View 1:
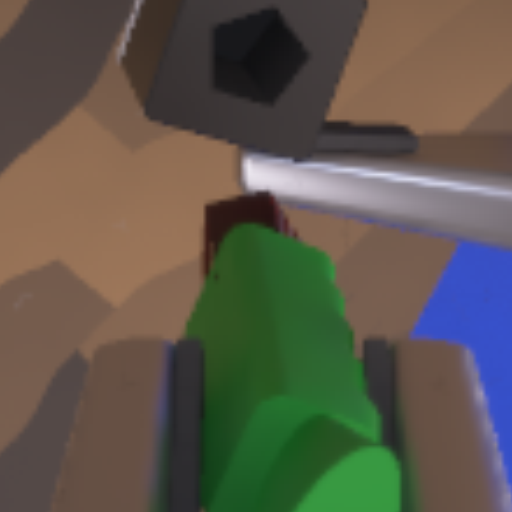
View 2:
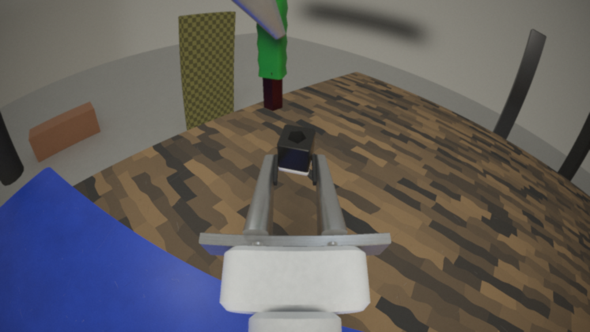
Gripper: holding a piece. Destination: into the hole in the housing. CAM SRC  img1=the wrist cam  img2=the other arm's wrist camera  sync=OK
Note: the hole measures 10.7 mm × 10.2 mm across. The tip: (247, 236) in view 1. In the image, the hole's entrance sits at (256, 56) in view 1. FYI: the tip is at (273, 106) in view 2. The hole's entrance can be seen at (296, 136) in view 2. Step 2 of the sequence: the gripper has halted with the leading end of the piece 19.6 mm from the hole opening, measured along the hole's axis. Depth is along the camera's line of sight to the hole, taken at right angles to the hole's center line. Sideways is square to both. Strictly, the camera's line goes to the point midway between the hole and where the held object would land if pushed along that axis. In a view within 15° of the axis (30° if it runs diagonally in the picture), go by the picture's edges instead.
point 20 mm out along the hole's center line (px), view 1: (295, 110)
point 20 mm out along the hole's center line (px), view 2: (297, 109)
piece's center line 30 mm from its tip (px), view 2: (272, 52)
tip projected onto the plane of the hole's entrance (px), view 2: (275, 132)
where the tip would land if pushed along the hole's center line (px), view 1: (213, 174)
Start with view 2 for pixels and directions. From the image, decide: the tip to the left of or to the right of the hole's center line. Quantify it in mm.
left, 12.5 mm
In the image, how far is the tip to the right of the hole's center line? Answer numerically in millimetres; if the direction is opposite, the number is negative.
-12.5
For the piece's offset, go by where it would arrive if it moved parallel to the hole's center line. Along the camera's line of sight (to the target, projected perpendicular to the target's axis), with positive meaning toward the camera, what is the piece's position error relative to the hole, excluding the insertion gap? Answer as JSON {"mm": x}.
{"mm": -3.7}
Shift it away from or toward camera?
Toward
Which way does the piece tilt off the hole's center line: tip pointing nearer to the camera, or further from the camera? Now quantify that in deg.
nearer, 7.1 deg
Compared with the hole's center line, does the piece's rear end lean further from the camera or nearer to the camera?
further
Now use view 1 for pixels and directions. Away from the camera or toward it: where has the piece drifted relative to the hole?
Away from it
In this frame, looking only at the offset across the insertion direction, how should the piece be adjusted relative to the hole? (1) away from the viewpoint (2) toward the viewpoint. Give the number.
2
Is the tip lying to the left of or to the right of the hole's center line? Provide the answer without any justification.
left
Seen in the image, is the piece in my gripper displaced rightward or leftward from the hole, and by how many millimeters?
Leftward, 10.1 mm
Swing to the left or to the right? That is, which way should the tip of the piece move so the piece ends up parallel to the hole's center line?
left
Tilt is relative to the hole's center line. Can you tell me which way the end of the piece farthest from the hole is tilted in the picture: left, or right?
Left
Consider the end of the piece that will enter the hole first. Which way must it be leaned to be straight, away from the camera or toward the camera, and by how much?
Toward the camera, 5.0°
